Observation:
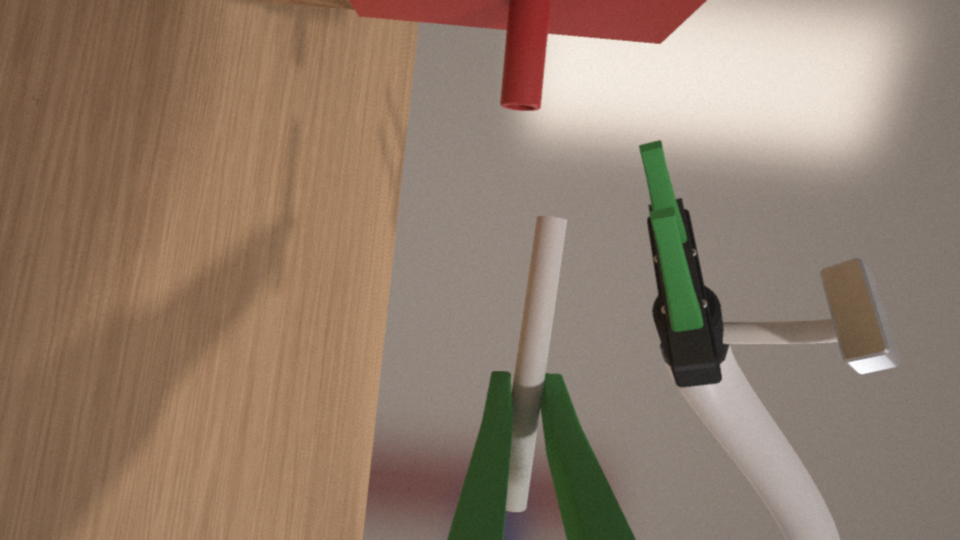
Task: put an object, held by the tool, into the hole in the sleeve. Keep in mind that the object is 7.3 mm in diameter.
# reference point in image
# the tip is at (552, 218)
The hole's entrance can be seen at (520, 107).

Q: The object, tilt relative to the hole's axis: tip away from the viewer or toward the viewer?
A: away

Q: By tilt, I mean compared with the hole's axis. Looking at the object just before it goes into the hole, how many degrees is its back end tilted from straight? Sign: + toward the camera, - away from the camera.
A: +6°

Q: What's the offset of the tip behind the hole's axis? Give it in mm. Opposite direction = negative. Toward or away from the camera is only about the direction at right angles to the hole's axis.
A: -10

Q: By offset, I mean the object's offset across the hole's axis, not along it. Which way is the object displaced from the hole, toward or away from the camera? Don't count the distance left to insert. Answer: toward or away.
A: toward

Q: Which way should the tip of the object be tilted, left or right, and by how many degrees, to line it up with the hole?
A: Left, 3 degrees

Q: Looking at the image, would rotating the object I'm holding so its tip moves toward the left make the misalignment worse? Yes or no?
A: No

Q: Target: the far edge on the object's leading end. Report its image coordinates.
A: (551, 219)

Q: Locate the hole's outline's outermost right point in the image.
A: (535, 108)

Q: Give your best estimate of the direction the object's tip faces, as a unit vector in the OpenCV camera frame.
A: [0.14, -0.99, 0.01]

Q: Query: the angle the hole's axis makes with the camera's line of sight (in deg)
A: 80°

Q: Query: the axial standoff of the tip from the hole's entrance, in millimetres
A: 27 mm

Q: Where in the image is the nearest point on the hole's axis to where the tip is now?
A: (510, 214)

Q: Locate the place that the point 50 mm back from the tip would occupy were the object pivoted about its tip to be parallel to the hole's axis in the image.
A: (532, 418)

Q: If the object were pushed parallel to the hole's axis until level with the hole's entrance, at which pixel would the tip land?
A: (563, 103)
